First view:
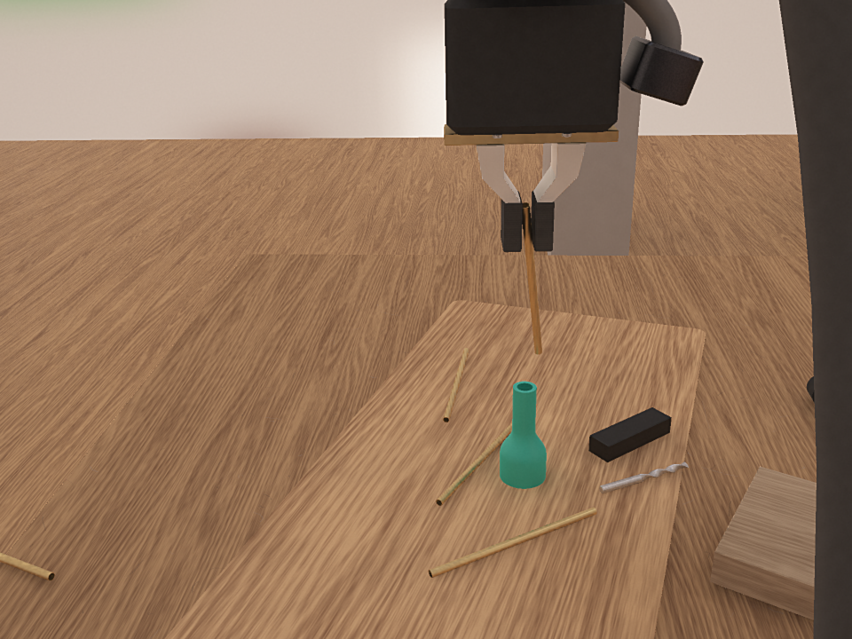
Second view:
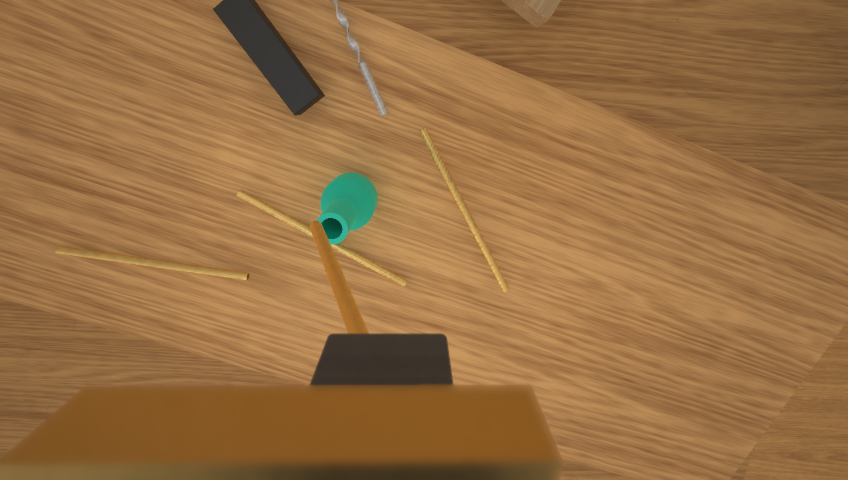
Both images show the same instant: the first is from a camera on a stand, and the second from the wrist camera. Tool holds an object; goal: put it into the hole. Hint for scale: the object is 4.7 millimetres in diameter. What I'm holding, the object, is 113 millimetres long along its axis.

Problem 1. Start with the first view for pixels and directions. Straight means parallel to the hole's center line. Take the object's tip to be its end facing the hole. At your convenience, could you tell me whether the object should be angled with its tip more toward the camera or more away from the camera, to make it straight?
Toward
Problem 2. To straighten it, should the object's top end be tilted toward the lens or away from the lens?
Away from the lens, 21 degrees.
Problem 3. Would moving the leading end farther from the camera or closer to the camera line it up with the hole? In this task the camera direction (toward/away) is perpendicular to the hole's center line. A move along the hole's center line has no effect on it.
closer
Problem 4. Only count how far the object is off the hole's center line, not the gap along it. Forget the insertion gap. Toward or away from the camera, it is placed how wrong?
Too far away from the camera
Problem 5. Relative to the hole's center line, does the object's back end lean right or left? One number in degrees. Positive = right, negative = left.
-5
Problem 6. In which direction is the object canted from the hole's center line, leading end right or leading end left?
right
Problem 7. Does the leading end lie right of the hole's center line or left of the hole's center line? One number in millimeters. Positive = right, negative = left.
+8
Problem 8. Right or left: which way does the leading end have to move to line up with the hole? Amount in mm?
left, 8 mm
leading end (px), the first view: (538, 351)
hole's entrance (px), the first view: (524, 386)
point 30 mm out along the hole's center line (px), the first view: (525, 343)
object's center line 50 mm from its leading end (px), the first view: (533, 292)
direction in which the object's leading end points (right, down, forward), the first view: [0.15, 0.70, 0.70]
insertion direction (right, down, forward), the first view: [0.03, 0.91, 0.41]
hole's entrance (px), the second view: (331, 228)
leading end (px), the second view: (315, 226)
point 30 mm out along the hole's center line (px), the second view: (316, 250)
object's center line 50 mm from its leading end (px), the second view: (341, 291)
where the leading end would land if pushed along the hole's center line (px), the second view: (328, 211)
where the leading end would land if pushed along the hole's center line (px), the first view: (537, 386)
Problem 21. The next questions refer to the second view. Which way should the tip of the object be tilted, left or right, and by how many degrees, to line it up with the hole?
Right, 20 degrees
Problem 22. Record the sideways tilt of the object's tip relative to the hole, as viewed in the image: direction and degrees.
Left, 20°
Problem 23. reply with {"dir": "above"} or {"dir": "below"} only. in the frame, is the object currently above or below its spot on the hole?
{"dir": "above"}
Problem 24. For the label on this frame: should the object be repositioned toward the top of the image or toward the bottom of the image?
Bottom
